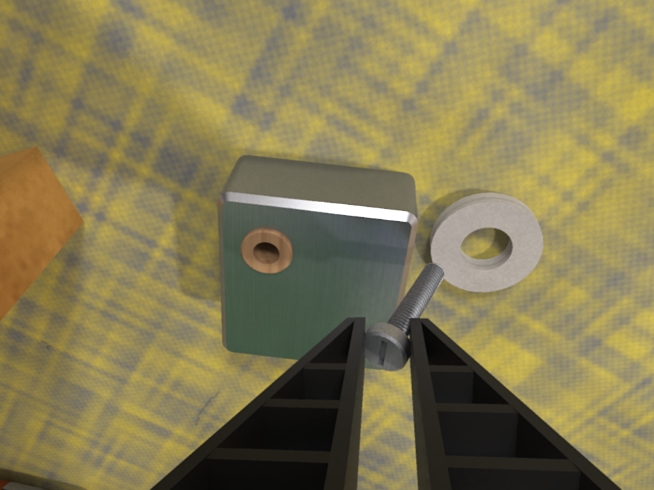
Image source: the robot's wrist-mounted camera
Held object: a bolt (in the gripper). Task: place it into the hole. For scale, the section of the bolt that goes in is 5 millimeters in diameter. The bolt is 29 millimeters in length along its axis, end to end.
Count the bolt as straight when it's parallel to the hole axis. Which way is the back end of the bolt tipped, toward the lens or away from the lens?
Away from the lens
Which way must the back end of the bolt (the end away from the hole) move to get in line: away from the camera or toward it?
Toward it
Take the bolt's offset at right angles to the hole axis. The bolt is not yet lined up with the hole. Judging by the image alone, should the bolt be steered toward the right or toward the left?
Toward the left
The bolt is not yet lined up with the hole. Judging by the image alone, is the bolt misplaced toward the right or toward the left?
Toward the right
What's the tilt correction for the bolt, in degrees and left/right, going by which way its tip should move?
23° left
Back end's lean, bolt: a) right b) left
b
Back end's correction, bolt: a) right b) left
a
